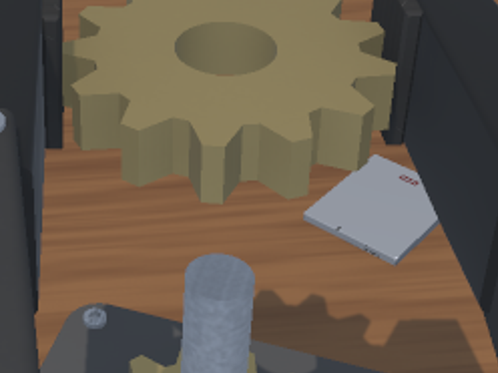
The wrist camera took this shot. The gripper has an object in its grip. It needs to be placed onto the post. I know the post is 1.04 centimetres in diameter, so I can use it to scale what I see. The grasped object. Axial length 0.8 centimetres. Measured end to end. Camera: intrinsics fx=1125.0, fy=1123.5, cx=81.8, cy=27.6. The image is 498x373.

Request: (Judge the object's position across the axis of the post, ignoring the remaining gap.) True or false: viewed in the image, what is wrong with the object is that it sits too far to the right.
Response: False
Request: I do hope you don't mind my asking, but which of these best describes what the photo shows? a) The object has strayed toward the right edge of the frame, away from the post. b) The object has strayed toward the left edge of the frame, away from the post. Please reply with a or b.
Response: b
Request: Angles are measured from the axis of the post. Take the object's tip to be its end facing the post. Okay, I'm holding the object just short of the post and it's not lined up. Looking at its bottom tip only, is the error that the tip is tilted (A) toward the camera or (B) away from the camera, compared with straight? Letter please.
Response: B
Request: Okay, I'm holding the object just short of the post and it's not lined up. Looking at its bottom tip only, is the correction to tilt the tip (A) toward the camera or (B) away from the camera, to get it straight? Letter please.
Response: A
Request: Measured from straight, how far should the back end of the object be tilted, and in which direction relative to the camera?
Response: 1.8°, away from the camera
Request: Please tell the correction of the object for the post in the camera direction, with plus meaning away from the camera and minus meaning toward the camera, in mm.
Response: +0.8 mm
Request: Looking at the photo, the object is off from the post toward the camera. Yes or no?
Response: Yes
